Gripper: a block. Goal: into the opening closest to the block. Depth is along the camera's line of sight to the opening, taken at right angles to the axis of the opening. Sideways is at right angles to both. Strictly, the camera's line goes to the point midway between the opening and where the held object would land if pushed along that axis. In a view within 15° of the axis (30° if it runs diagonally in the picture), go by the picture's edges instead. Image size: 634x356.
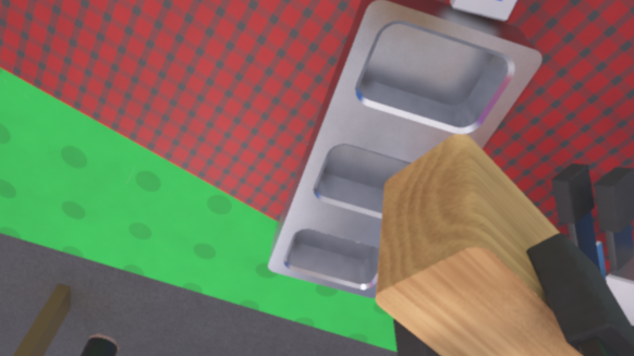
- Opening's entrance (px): (432, 81)
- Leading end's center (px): (472, 213)
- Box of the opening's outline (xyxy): [354, 20, 517, 133]
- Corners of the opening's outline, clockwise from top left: (387, 20), (517, 63), (470, 133), (354, 97)
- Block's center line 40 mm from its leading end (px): (489, 319)
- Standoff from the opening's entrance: 88.1 mm
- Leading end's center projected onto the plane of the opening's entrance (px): (432, 85)
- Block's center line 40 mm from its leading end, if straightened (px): (507, 323)
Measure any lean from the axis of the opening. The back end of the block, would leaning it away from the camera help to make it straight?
Yes
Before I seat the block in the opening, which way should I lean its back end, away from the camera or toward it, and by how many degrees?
Away from the camera, by 3 degrees.
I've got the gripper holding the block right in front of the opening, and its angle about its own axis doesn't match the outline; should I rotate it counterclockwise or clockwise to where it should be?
Rotate it 25° counterclockwise.
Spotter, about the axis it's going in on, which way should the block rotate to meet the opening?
Counterclockwise
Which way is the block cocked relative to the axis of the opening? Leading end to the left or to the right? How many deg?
Right, 5°
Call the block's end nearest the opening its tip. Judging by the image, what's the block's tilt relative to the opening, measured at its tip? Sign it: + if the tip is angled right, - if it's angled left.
5°
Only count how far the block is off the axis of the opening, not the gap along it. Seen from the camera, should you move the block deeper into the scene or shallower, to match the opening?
Shallower
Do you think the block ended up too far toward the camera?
No
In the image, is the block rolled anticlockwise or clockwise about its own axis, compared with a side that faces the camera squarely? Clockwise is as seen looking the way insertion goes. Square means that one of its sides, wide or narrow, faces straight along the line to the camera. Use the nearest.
Anticlockwise
